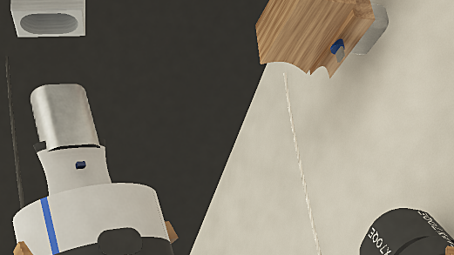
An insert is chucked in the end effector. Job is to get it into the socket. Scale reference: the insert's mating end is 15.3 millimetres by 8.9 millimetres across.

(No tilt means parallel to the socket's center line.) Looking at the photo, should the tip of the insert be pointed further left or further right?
It should be pointed further right.
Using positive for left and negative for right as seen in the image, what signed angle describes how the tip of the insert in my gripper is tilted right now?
13°
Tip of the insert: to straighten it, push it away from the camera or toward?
Toward
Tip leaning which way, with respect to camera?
Away from the camera.
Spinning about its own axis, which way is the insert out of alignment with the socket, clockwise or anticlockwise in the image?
It's out clockwise.
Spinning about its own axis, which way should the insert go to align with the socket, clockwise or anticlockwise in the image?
It should go anticlockwise.
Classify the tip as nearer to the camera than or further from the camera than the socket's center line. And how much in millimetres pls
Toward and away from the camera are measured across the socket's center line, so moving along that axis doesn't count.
4.7 mm further
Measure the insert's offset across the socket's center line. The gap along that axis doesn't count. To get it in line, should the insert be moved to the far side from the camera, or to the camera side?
To the camera side, 4.7 mm.
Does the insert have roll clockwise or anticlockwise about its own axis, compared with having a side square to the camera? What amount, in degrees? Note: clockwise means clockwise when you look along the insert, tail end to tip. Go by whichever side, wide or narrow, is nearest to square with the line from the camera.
22° clockwise
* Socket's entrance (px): (49, 24)
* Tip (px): (57, 93)
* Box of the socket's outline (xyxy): [20, 13, 78, 34]
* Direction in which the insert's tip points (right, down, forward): [-0.24, -0.92, 0.30]
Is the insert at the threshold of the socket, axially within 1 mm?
No
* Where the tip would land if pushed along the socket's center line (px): (58, 34)
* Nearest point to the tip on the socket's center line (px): (48, 84)
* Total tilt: 13°
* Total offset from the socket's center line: 5.3 mm
